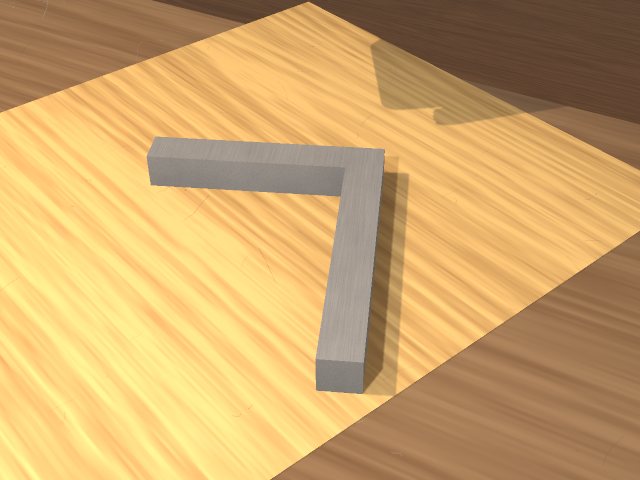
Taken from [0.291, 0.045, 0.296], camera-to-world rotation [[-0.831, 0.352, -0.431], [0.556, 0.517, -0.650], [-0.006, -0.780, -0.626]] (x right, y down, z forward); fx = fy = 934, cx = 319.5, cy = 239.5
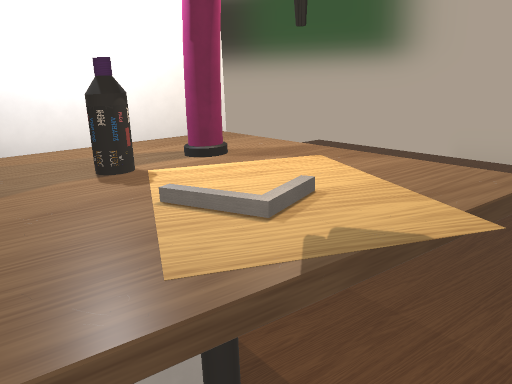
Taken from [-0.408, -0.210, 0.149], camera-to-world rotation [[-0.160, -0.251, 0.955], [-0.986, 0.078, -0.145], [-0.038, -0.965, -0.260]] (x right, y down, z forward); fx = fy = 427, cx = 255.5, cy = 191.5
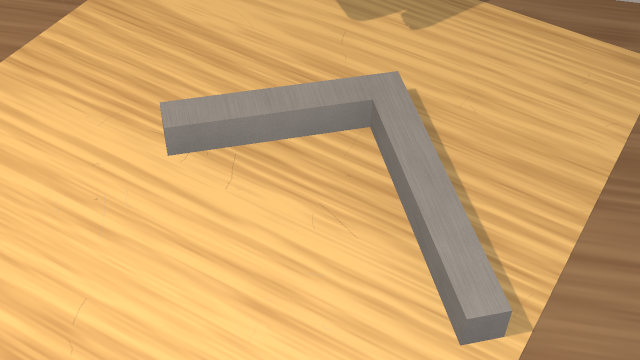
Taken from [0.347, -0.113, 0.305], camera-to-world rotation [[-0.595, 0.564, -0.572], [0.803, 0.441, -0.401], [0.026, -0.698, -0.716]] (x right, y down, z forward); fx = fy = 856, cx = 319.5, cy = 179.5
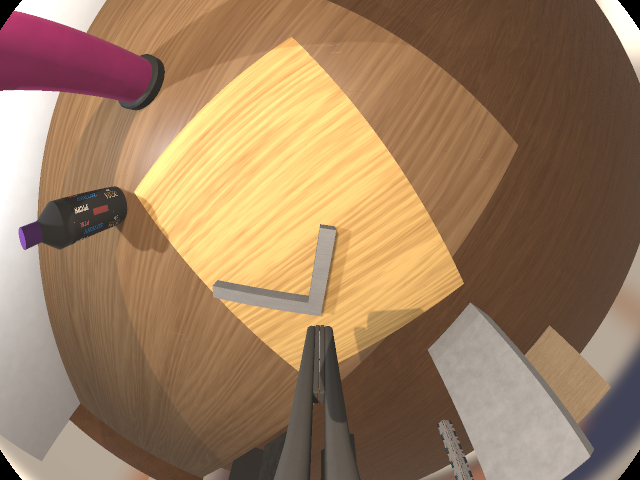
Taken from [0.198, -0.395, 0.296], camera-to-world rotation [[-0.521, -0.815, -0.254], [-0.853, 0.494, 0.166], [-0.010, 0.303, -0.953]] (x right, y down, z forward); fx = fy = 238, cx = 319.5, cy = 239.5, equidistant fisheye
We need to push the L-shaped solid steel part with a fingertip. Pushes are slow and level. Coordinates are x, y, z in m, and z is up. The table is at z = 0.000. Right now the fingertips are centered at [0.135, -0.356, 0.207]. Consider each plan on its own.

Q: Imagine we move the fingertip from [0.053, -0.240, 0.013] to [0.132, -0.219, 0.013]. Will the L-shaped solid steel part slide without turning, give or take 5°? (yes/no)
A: no

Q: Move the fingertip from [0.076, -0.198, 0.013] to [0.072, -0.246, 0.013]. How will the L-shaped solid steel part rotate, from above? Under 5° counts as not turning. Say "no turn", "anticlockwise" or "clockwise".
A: no turn

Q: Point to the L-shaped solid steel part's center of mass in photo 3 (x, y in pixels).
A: [358, 159]

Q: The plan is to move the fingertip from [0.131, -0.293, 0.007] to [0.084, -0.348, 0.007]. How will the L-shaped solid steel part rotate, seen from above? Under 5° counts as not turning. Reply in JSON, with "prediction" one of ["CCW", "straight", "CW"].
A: {"prediction": "CW"}

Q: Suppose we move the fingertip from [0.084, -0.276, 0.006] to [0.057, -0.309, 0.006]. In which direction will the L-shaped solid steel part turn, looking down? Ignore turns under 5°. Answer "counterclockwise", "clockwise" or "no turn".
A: no turn

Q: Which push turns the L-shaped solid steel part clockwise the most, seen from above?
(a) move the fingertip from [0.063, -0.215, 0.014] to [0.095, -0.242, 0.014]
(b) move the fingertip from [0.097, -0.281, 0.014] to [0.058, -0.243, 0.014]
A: (a)

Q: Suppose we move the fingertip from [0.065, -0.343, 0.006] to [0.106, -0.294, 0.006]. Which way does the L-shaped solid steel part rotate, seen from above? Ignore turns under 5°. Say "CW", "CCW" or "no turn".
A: CCW

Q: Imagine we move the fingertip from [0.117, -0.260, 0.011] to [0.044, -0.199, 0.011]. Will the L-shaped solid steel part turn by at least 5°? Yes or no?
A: Yes

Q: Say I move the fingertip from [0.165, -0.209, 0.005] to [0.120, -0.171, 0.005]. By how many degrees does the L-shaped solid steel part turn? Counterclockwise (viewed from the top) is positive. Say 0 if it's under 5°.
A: 12

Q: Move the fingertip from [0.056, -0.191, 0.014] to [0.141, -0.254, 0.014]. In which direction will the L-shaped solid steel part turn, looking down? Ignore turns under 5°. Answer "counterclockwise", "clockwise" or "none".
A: clockwise

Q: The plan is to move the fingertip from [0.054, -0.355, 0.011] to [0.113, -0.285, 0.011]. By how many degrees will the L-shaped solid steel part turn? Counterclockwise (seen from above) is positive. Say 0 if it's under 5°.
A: 20

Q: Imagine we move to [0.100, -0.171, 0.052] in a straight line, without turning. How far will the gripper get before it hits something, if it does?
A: All the way

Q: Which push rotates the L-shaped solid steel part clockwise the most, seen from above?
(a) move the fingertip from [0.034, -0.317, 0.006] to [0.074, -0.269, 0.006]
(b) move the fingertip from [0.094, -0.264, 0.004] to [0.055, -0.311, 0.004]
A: (a)

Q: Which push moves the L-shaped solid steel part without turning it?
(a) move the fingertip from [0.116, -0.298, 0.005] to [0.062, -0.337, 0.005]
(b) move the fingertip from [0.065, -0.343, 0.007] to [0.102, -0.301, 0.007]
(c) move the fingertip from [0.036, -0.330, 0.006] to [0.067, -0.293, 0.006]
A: (c)
